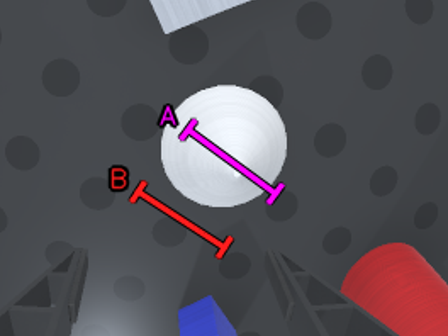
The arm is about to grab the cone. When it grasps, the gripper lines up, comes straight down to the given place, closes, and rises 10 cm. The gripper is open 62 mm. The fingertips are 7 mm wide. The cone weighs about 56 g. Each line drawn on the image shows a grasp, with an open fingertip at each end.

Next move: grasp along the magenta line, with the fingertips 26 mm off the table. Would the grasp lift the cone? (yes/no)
no
